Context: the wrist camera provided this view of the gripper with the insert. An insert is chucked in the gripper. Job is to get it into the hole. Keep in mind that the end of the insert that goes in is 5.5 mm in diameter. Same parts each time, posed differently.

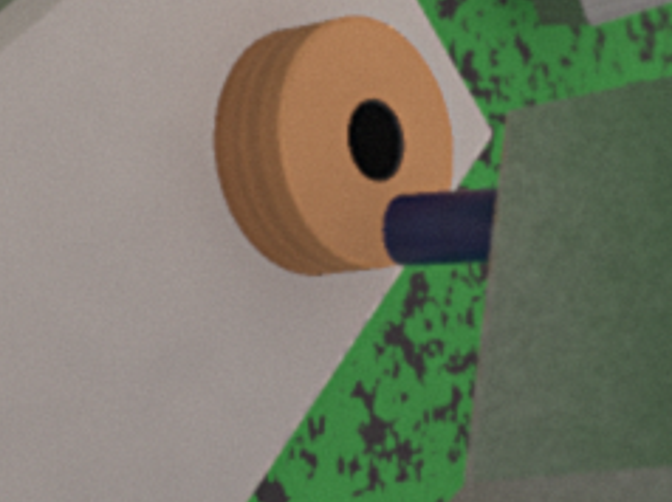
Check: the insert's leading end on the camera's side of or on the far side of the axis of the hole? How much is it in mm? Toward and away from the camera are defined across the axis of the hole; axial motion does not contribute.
Camera's side, 2.9 mm
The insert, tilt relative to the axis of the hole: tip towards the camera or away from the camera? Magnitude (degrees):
Towards, 8°
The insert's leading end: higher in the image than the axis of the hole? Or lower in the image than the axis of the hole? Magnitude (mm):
Lower, 7.1 mm
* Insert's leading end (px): (400, 230)
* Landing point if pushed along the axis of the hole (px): (363, 234)

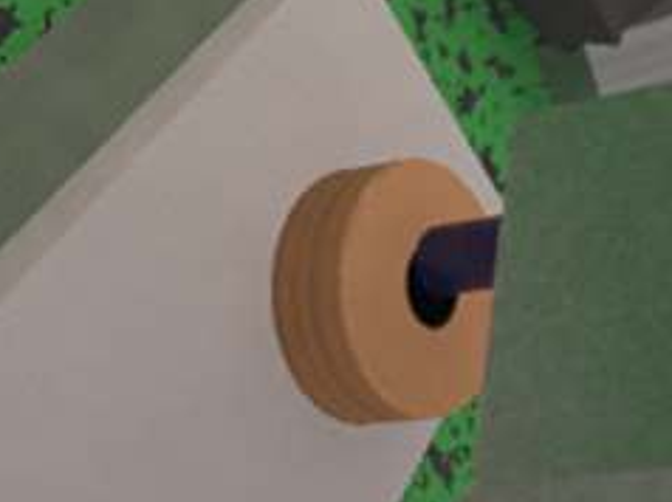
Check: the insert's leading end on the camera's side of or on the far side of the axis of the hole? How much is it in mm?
Far side, 0.6 mm
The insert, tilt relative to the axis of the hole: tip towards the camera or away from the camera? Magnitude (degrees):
Away, 1°
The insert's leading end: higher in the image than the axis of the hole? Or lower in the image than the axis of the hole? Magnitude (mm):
Higher, 1.8 mm
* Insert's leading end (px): (437, 261)
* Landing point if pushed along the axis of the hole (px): (434, 261)

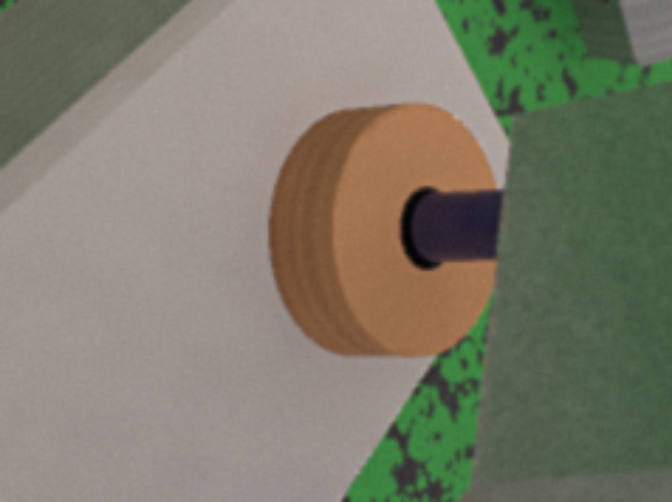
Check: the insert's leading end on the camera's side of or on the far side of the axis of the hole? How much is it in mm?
Camera's side, 0.2 mm
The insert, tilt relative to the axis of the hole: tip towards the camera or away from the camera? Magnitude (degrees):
0°
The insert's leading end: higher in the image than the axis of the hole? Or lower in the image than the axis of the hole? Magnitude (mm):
Higher, 0.1 mm
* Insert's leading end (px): (434, 227)
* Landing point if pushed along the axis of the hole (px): (426, 227)

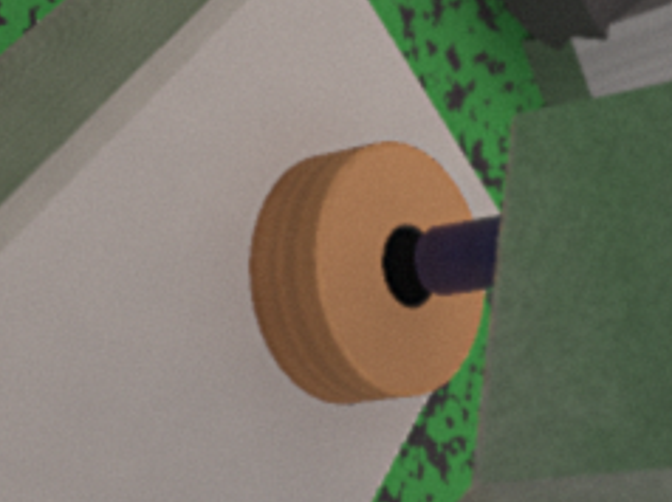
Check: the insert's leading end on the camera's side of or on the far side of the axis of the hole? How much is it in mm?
0.0 mm
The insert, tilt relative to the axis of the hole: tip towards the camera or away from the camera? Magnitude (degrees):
0°
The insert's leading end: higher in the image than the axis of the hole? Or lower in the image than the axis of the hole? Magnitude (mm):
0.0 mm
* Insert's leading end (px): (437, 261)
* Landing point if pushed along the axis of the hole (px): (410, 265)

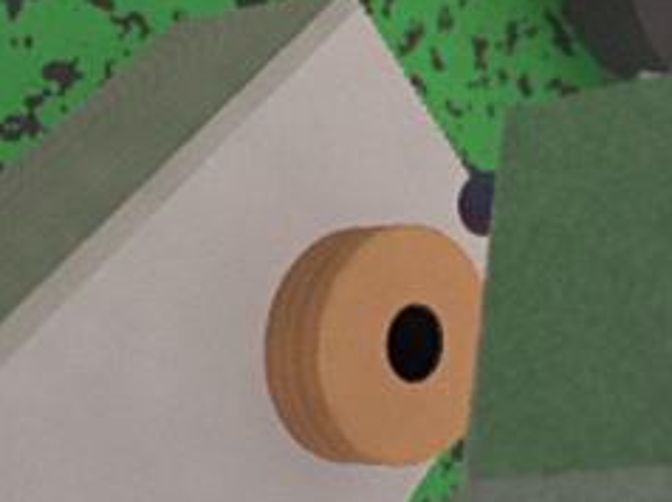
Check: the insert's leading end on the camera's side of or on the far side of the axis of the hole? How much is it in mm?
Far side, 0.8 mm
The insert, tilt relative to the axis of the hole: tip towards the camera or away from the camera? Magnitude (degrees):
Away, 8°
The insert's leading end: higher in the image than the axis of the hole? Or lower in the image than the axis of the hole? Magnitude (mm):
Higher, 11.3 mm
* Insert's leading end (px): (482, 203)
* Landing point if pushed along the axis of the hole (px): (420, 208)

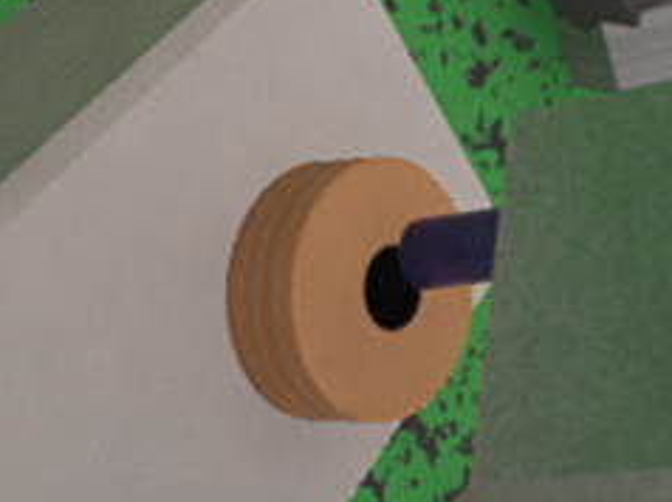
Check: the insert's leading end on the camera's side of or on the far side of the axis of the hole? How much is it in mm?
Far side, 0.9 mm
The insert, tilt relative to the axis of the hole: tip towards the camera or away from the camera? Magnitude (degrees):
Towards, 6°
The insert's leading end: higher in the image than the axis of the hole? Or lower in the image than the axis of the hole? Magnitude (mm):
Higher, 2.4 mm
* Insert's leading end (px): (419, 254)
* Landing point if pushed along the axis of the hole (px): (401, 255)

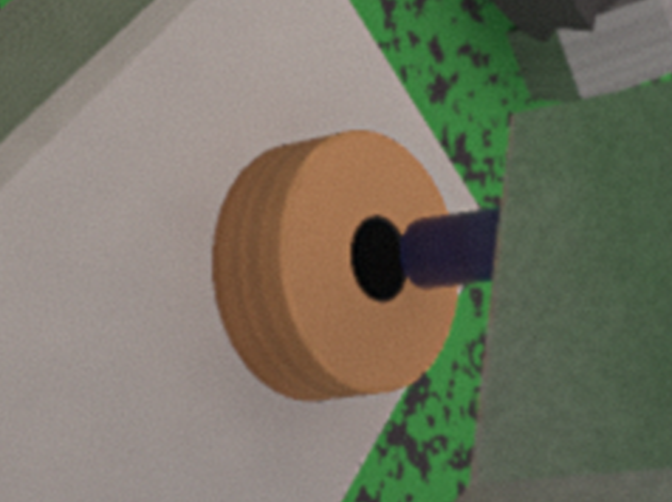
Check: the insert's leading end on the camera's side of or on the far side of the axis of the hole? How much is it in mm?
Far side, 1.8 mm
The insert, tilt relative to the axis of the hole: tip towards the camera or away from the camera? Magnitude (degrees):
Towards, 4°
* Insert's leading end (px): (421, 254)
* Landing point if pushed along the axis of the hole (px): (396, 258)

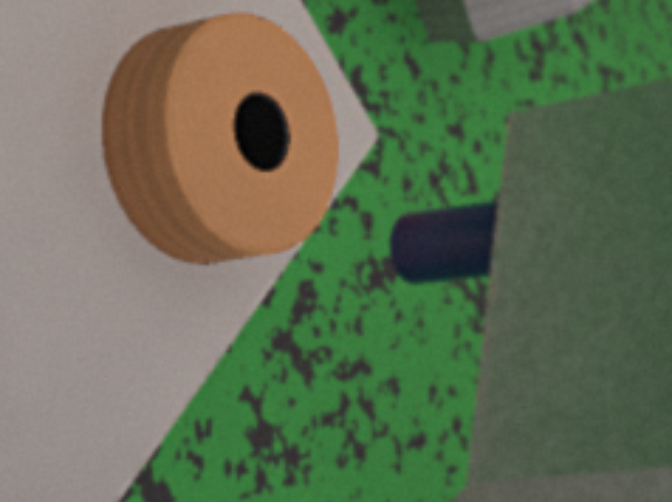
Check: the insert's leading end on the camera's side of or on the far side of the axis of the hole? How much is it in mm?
Camera's side, 3.2 mm
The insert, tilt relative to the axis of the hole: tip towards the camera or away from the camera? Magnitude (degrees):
Towards, 3°
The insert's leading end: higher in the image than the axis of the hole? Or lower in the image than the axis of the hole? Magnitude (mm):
Lower, 10.9 mm
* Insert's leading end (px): (408, 248)
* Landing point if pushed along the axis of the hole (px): (256, 270)
